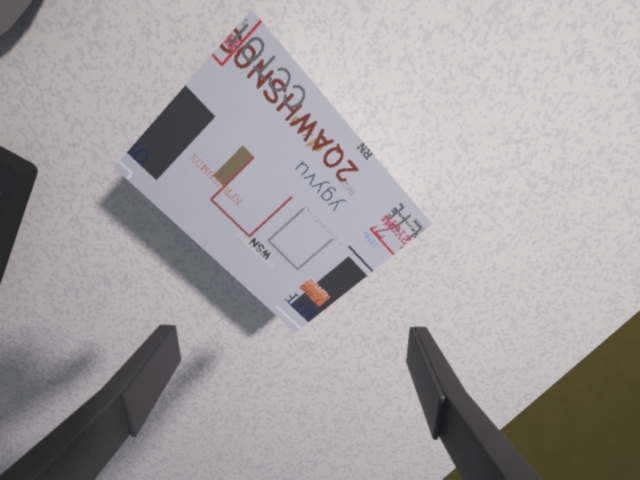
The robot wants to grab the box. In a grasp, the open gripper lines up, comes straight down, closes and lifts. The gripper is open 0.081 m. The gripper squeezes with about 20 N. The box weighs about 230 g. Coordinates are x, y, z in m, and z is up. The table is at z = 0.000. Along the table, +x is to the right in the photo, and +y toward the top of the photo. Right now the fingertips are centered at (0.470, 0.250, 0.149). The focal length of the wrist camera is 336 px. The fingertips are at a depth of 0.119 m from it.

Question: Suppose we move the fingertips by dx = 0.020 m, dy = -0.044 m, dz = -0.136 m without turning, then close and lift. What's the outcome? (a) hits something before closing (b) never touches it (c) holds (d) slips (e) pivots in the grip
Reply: a

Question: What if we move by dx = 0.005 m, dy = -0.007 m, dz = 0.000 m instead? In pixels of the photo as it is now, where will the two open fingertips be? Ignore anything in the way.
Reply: (195, 360) and (419, 361)

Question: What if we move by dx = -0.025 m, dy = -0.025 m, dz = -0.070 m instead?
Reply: (190, 303) and (330, 304)

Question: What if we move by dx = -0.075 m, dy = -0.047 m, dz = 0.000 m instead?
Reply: (10, 440) and (211, 441)

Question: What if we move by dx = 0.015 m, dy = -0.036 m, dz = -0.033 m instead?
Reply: (247, 363) and (415, 364)

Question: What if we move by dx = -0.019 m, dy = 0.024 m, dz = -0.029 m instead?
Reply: (153, 248) and (349, 249)

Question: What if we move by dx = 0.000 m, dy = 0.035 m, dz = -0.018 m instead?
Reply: (185, 234) and (403, 235)

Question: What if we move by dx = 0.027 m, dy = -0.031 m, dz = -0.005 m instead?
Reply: (263, 400) and (466, 402)

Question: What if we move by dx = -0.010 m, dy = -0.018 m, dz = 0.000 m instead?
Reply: (158, 384) and (375, 385)
